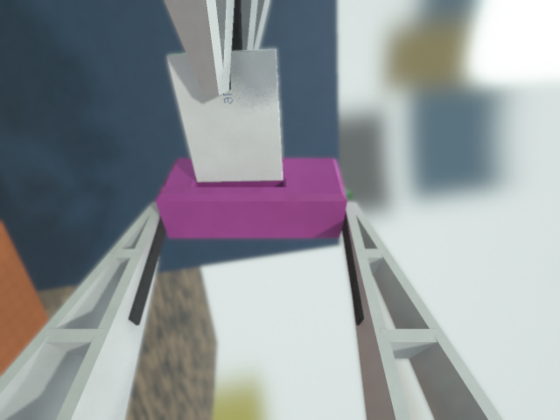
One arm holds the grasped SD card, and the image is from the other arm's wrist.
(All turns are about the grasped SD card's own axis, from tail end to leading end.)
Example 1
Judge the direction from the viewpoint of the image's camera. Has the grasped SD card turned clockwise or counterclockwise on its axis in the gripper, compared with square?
counterclockwise
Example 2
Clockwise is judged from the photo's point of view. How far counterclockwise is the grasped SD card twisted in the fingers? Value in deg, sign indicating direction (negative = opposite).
25
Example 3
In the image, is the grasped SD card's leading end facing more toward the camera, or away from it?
away
